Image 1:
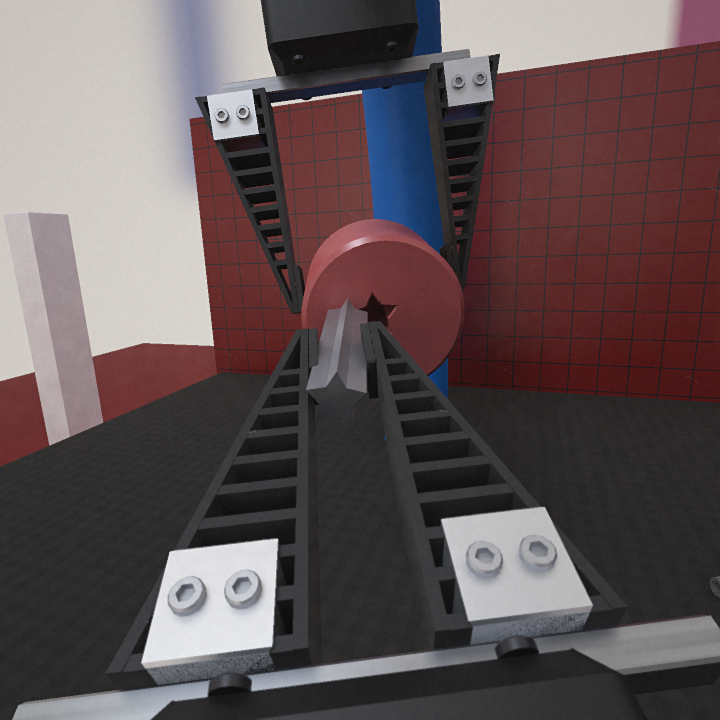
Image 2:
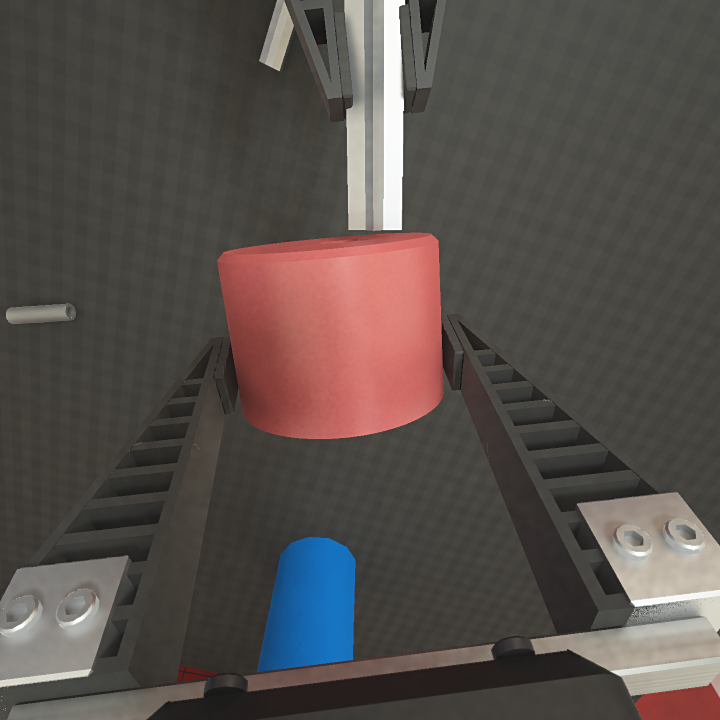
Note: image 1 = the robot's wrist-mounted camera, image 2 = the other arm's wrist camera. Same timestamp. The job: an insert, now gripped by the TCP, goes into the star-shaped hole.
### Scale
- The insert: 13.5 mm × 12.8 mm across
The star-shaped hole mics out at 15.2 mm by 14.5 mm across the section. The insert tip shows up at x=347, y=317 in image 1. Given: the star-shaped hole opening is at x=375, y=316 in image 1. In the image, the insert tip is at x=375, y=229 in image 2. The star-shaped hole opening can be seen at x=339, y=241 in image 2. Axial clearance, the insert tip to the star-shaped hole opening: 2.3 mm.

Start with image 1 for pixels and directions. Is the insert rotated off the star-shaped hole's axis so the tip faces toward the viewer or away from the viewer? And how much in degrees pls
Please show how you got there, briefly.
Tip at x=347, y=317
50 mm back along its center line: x=338, y=379
If it were straight, that would be at x=353, y=380
The difference has a component of 3.6 px toward the viewer
At about 3.67 px/mm, that's 3.6 / 3.67 = 1.0 mm
Its back end leans asin(1.0 / 50) = 1° that way, so its tip points away from the viewer
Answer: 1° away

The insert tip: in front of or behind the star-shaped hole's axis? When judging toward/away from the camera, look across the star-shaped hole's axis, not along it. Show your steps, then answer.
Image 1: tip at x=347, y=317, star-shaped hole at x=375, y=316
Image 2: tip at x=375, y=229, star-shaped hole at x=339, y=241
Let g be the gap along the axis, d the offset away from image 1's camera, and s the offset to the right in image 1
s ≈ -9.4 mm
In image 1 it looks -2.3 mm out along the axis: 0.32 g + 0.94 d + 0.08 s = -2.3
In image 2 it looks 2.2 mm out along the axis: 1.0 g + 0.05 d = 2.2
Solving: g = 2.3 mm, d = -2.4 mm
Answer: in front

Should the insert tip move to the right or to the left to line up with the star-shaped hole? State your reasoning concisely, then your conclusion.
Tip at x=347, y=317, star-shaped hole at x=375, y=316
Gap along the axis ≈ 2.3 mm
Pushed straight in, it lands at x=347, y=315
Its miss has a component of 27.1 px to the left
Scale that way ≈ 2.87 px/mm
Offset = 27.1 / 2.87 = 9.4 mm
Answer: right

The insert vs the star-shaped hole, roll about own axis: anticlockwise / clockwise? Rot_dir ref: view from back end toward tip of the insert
clockwise
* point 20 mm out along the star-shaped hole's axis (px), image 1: x=380, y=336
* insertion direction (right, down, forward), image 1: [-0.06, -0.39, 0.92]
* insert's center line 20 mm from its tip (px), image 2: x=375, y=145
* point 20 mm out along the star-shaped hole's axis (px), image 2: x=331, y=159
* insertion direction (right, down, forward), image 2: [0.08, 0.95, 0.29]
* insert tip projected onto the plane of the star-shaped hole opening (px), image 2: x=376, y=238
